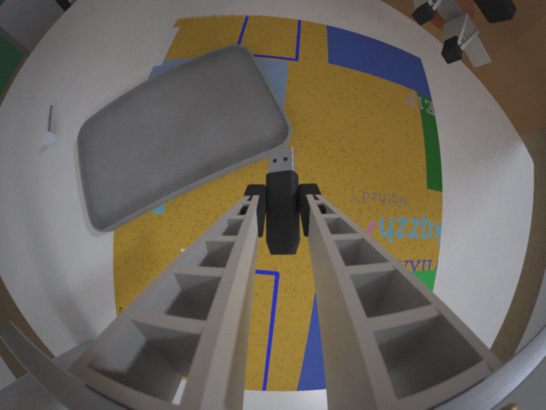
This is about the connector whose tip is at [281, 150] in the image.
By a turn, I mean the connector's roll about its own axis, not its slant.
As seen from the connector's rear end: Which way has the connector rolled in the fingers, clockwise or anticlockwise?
anticlockwise

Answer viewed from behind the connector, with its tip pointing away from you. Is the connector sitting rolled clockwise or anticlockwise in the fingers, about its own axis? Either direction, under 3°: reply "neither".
anticlockwise

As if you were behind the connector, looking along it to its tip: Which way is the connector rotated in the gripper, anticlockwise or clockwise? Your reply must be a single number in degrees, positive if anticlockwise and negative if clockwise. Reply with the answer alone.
20
